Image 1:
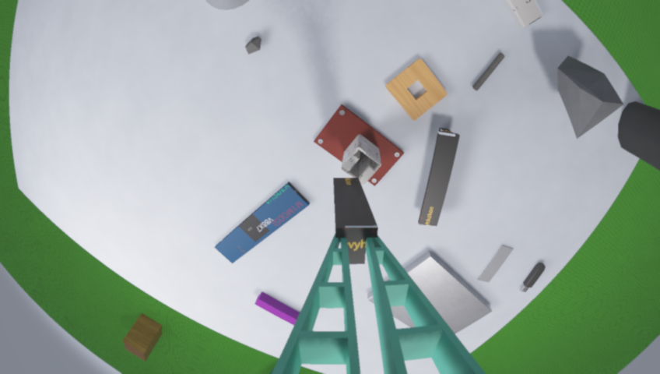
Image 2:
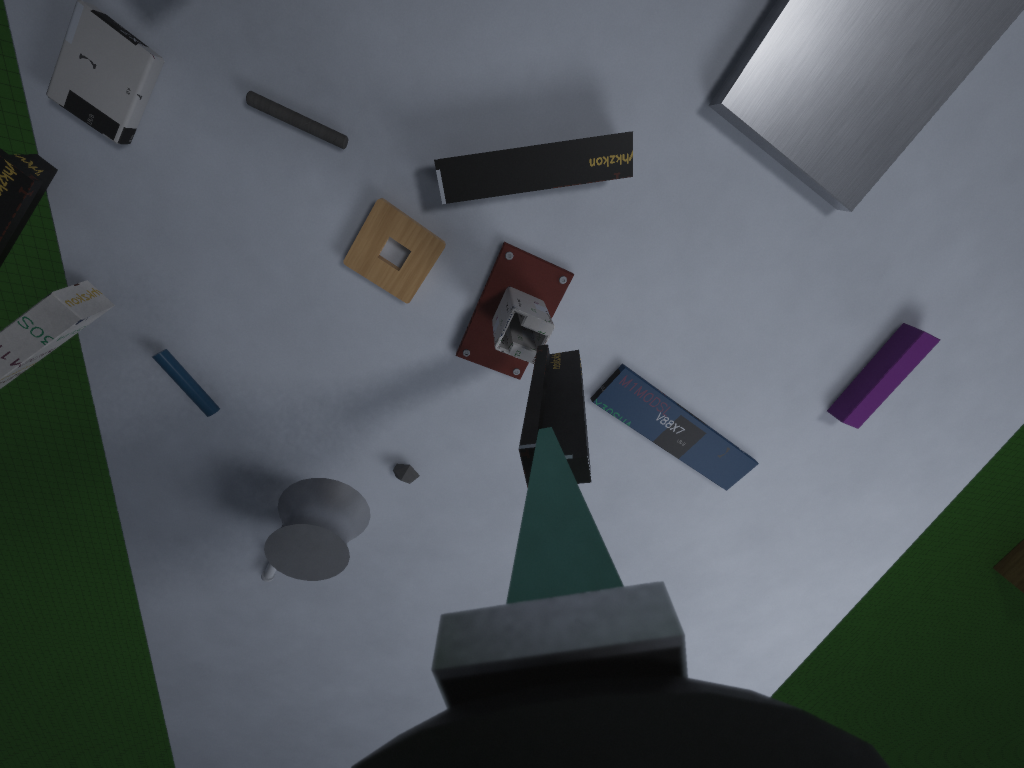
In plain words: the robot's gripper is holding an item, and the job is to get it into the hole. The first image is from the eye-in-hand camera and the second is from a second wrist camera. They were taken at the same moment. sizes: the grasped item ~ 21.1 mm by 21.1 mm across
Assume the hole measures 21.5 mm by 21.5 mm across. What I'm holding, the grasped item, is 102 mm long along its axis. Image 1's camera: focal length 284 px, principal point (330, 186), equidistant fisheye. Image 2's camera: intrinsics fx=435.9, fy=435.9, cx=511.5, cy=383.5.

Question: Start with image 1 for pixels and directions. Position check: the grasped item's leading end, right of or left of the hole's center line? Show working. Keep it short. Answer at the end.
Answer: Tip at (345, 189), hole at (361, 166)
Gap along the axis ≈ 14.0 mm
Pushed straight in, it lands at (346, 182)
Its miss has a component of 12.6 px left
Scale that way ≈ 1.15 px/mm
Offset = 12.6 / 1.15 = 11.0 mm
Answer: left
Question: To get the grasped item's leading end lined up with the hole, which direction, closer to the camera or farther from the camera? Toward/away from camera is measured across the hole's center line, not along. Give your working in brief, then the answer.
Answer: Image 1: tip at (345, 189), hole at (361, 166)
Image 2: tip at (560, 361), hole at (524, 337)
Let g be the gap along the axis, d the offset away from image 1's camera, and s the offset to the right in image 1
s ≈ -11.0 mm
In image 1 it looks 19.9 mm out along the axis: 0.36 g + 0.93 d + 0.06 s = 19.9
In image 2 it looks 15.4 mm across the axis (right is positive): 0.99 d + 0.11 s = 15.4
Solving: g = 13.8 mm, d = 16.8 mm
Answer: closer
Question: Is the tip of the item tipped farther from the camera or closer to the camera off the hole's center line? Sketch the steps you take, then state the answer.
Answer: Tip at (345, 189)
50 mm back along its center line: (349, 210)
If it were straight, that would be at (341, 221)
The difference has a component of 10.9 px closer to the camera
At about 1.26 px/mm, that's 10.9 / 1.26 = 8.7 mm
Its tail end leans asin(8.7 / 50) = 10° that way, so its tip points farther from the camera
Answer: farther
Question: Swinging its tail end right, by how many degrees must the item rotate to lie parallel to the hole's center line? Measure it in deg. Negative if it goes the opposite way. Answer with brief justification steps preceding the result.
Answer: Tip at (345, 189)
50 mm back along its center line: (349, 210)
If it were straight, that would be at (341, 221)
The difference has a component of 7.6 px right
At about 1.47 px/mm, that's 7.6 / 1.47 = 5.2 mm
Its tail end leans asin(5.2 / 50) = 6° that way, so its tip points left
Answer: -6
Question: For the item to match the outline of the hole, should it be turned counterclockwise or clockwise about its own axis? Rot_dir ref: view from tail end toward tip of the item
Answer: clockwise
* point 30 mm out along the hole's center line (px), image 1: (360, 180)
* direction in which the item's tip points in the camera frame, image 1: [0.00, -0.27, 0.96]
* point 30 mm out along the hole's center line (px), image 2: (530, 360)
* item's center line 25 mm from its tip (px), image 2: (559, 379)
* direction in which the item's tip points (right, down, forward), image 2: [0.11, -0.40, 0.91]
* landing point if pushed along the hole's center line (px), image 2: (556, 350)
